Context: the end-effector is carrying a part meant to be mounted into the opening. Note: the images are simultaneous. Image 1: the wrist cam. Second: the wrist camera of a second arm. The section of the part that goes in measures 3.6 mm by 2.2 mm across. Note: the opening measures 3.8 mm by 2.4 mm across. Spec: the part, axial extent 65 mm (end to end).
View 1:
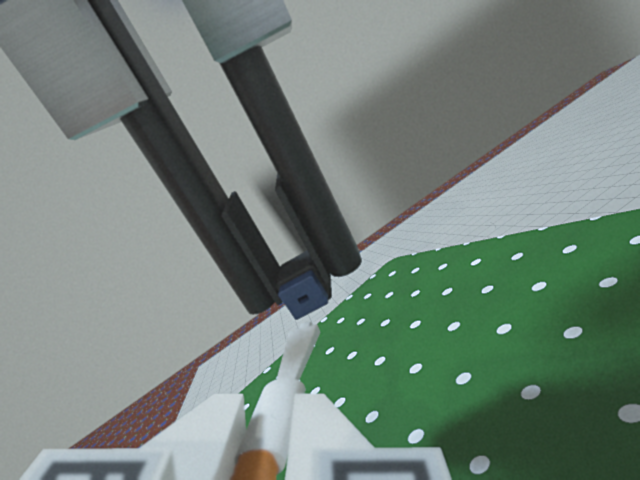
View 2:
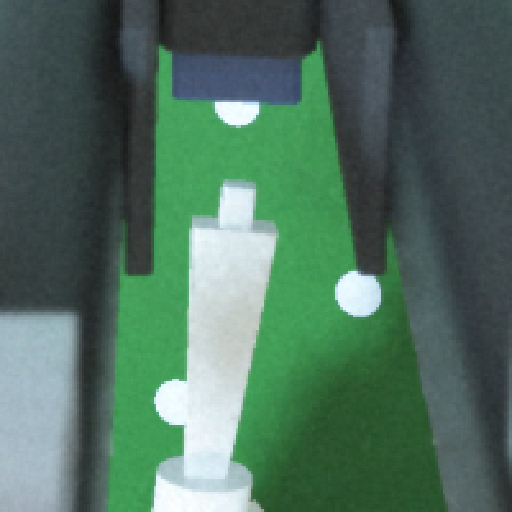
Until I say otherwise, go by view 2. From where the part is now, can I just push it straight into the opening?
No. Swing the part's rear end 5.8° right and 6.1° farther from the camera, pivoting on its tip. Turn it 9.6° counterclockwise, as seen from its rear end. Shift the part 3 mm closer to the camera. Then slide it straight in.

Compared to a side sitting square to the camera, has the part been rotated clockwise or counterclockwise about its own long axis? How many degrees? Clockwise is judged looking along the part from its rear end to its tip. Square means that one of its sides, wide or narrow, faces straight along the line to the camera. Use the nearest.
Hard to tell from this view: somewhere between 37.0° clockwise and 0.0°. I'd look again from closer, or from another side.
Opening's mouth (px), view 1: [303, 299]
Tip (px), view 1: [306, 325]
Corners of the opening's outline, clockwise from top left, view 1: [296, 299], [306, 293], [310, 299], [300, 304]
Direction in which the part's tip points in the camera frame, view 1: [0.13, -0.27, 0.95]
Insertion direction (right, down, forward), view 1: [0.00, -0.32, 0.95]
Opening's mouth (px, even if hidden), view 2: [238, 78]
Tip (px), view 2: [239, 184]
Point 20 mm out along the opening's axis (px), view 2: [235, 254]
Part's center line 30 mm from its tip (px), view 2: [207, 451]
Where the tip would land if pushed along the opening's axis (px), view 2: [241, 67]
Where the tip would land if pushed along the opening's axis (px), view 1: [307, 304]

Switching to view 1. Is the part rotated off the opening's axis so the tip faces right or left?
Right
